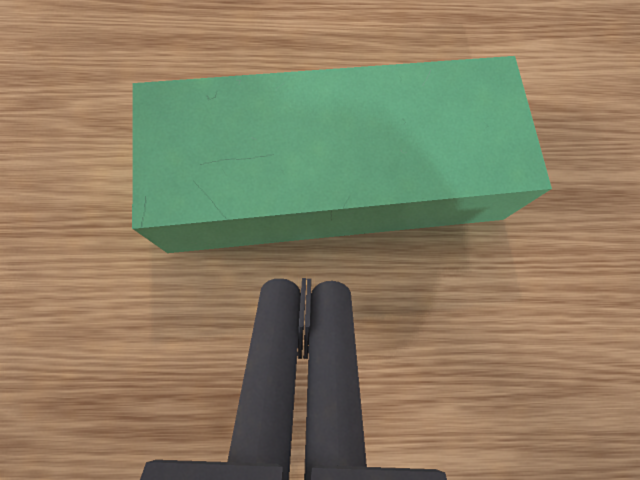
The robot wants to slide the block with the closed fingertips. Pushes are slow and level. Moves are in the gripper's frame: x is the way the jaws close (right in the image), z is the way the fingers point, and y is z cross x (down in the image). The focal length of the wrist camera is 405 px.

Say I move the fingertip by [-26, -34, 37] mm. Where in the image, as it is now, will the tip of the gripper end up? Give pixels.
[230, 128]

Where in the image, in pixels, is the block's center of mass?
[335, 157]

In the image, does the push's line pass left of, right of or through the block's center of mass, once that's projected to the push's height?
Left of it

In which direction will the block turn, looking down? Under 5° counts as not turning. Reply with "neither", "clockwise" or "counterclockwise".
clockwise

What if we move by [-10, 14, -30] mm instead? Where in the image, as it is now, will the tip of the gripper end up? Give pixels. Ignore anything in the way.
[257, 421]
